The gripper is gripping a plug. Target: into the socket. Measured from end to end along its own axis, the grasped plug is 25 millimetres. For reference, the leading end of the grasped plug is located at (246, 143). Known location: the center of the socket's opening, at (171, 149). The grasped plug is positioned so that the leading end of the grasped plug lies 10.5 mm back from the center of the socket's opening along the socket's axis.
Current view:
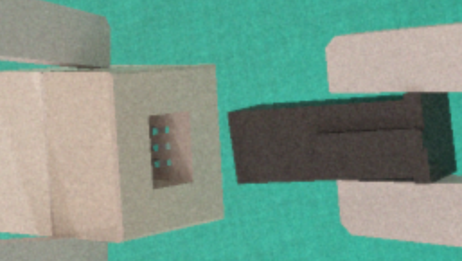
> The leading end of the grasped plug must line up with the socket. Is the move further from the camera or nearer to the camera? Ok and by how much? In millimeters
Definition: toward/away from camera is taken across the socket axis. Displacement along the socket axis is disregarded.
Nearer, 1.5 mm
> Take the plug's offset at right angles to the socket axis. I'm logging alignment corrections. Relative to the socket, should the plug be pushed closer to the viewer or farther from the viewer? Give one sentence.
It should be pushed closer to the viewer.
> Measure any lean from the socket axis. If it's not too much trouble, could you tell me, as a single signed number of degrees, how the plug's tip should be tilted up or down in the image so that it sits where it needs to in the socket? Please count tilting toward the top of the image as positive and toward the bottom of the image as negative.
+4.3°
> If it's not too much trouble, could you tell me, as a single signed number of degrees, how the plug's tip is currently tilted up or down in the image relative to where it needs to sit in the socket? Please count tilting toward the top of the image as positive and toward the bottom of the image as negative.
-4.3°
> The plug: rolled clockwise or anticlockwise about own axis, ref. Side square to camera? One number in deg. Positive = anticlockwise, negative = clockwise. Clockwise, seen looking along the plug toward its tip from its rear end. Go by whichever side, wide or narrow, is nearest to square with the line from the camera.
8.0
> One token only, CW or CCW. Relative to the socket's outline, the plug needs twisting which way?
CW
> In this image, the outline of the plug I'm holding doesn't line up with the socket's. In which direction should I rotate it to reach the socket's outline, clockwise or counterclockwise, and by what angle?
Clockwise, 3.9°.
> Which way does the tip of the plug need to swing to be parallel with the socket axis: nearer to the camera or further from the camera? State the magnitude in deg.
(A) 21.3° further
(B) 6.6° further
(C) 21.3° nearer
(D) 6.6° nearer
B
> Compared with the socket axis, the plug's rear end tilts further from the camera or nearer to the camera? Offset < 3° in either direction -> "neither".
Further
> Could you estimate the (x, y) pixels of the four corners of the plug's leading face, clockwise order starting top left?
(225, 112), (256, 104), (266, 173), (235, 184)
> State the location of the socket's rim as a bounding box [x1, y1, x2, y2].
[148, 111, 193, 189]
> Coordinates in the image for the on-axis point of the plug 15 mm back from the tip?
(357, 137)
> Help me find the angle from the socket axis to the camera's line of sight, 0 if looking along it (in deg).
45.4°
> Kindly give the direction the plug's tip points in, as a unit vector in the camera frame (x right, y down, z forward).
[-0.92, 0.04, 0.40]
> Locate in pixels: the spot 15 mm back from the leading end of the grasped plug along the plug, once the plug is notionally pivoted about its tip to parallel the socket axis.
(349, 147)
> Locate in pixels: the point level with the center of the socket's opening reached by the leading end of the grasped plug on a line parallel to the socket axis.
(180, 141)
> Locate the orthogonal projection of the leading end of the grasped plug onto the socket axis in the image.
(237, 152)
